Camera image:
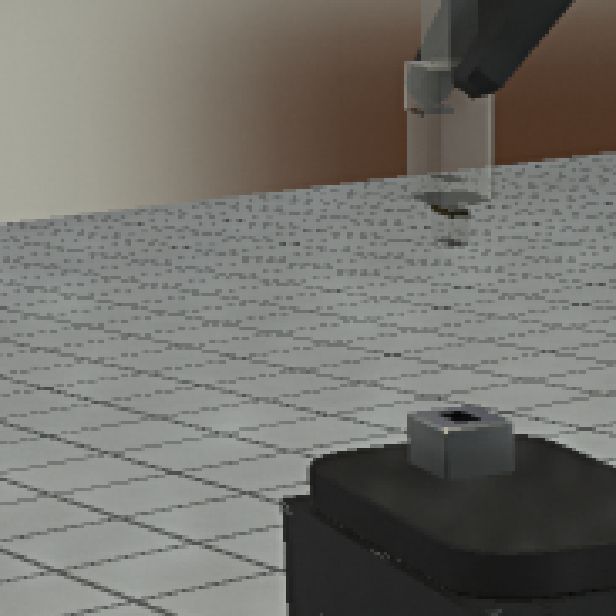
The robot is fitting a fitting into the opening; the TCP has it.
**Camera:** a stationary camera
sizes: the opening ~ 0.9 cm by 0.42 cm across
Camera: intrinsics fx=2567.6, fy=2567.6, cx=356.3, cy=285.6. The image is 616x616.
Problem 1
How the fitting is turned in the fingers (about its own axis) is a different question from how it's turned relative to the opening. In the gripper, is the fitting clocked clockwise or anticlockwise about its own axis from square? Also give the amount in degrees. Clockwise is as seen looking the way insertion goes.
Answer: Unclear from this view: somewhere between 10° clockwise and 21° anticlockwise. A closer look or another angle would help.
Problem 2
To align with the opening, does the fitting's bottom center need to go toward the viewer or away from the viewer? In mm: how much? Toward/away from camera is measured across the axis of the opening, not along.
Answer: Hard to tell from this view: probably between 7.0 mm toward and 5.0 mm away. A closer look or another angle would help.
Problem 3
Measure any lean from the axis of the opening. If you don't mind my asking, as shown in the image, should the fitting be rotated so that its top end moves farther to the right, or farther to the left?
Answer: Its top end should move 2° farther to the left.
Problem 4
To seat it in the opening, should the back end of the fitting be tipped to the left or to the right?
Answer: left
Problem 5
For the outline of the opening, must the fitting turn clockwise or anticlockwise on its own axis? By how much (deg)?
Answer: Hard to tell from this view: somewhere between 23° clockwise and 8° anticlockwise. I'd look again from closer, or from another side.
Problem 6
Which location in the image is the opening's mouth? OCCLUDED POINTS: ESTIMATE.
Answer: (459, 416)
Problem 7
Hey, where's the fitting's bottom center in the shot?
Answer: (449, 242)
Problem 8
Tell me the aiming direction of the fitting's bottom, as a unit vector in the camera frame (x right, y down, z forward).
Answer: [0.01, 0.98, 0.20]
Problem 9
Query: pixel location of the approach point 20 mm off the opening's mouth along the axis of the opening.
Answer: (453, 288)
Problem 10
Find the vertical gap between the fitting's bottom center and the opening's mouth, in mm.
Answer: 27.1 mm
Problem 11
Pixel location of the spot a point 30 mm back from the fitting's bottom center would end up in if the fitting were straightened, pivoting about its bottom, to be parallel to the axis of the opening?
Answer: (440, 44)
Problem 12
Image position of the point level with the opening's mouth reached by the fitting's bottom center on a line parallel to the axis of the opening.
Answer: (458, 416)
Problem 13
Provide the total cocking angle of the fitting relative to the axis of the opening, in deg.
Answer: 4°
